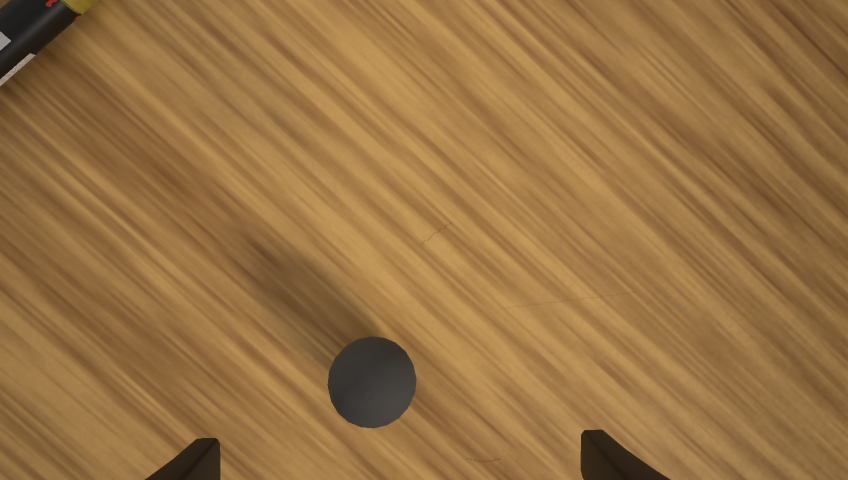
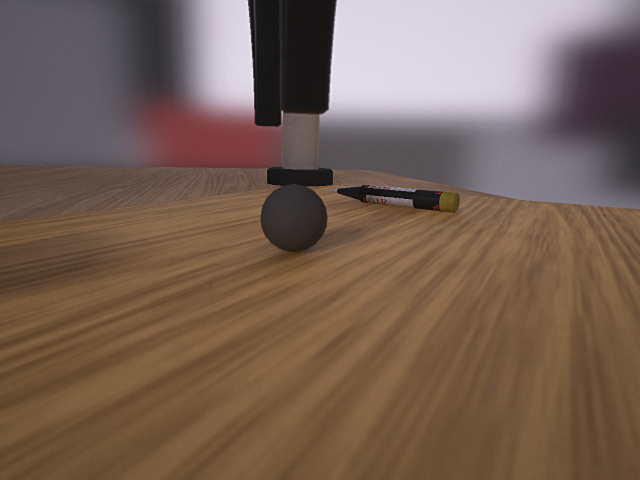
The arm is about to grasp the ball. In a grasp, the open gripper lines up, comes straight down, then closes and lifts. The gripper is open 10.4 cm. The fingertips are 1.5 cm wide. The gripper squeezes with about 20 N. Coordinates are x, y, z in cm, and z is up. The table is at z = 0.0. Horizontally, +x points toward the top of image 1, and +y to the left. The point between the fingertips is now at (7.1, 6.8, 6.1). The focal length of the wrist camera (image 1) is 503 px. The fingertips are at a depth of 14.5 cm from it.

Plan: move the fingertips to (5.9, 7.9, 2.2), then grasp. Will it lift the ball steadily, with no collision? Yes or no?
No

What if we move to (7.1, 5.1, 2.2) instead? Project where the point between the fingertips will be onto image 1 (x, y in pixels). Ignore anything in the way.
(448, 407)

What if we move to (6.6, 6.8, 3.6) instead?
(403, 438)
